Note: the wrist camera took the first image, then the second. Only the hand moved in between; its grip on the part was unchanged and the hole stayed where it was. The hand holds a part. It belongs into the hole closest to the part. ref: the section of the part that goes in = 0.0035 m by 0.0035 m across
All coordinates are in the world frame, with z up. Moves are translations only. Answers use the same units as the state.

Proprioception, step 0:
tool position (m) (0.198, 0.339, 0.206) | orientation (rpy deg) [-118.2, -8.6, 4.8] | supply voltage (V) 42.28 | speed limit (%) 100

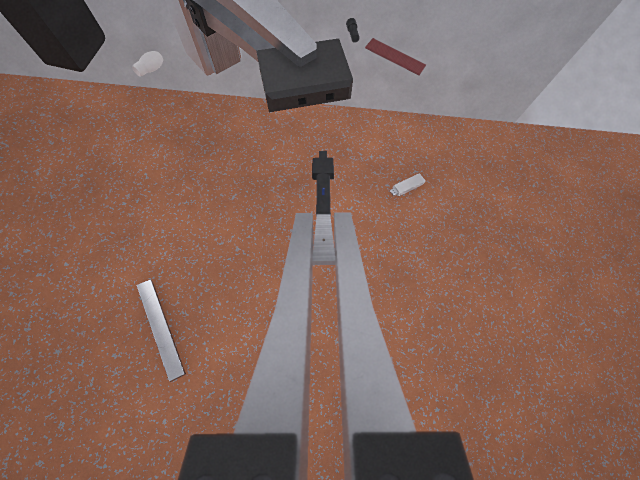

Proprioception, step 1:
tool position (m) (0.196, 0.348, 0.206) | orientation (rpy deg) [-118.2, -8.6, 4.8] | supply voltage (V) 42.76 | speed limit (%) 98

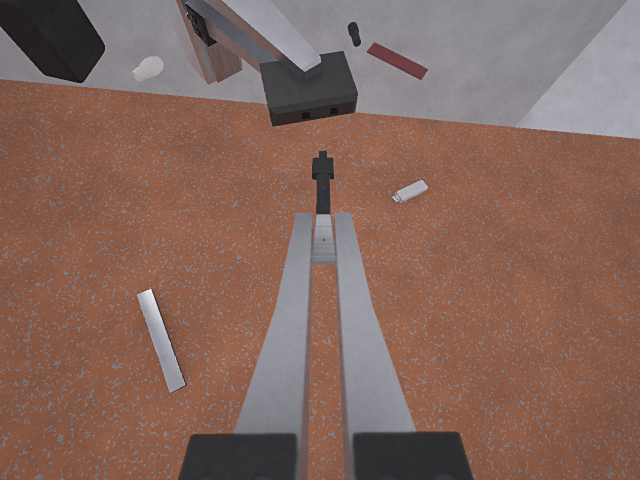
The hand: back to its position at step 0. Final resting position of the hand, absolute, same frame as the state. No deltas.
(0.198, 0.339, 0.206)
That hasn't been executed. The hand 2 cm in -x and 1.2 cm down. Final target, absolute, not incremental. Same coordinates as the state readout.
(0.176, 0.348, 0.194)
